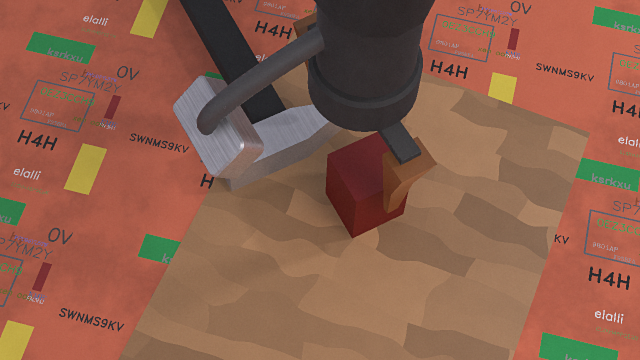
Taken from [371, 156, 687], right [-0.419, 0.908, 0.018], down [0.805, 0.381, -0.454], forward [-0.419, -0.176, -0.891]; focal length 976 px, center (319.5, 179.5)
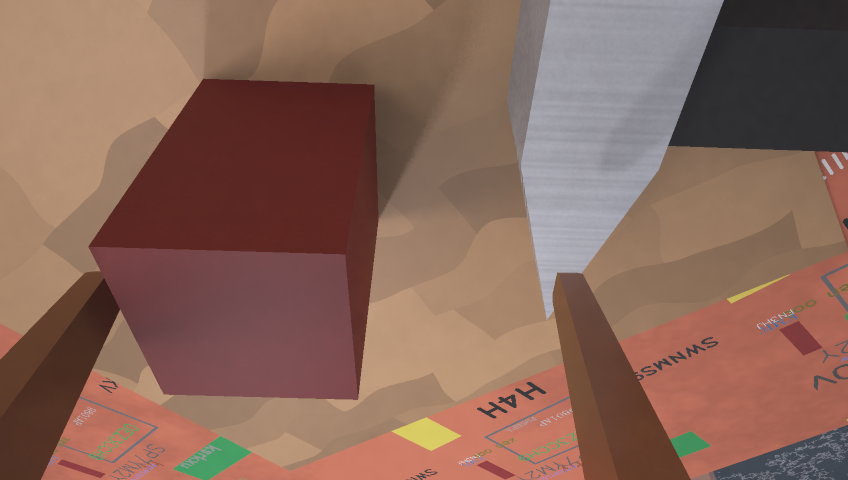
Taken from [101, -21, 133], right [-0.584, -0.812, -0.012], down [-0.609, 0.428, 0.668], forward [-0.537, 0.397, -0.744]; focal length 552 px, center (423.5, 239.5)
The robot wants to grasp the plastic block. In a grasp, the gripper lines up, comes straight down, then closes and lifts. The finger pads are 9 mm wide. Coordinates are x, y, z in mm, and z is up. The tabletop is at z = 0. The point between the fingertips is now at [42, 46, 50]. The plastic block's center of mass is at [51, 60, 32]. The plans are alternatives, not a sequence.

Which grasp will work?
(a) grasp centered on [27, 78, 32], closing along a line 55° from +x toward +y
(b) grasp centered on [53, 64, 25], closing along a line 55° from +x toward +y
(b)

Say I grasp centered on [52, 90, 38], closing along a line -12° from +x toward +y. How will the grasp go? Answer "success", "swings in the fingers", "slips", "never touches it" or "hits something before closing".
slips

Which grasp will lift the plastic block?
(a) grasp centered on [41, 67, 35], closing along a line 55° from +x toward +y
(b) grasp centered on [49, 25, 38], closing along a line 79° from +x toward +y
(a)

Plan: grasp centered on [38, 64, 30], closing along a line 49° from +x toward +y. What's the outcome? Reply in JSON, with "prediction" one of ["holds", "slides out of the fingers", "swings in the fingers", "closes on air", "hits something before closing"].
{"prediction": "holds"}

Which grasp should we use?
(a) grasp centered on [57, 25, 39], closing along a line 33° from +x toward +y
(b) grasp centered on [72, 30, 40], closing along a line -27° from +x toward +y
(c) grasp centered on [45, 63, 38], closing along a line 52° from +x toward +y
(c)

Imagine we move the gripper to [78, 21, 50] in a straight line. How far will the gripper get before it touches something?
All the way

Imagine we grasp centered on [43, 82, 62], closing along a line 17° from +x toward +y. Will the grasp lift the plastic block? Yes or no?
No
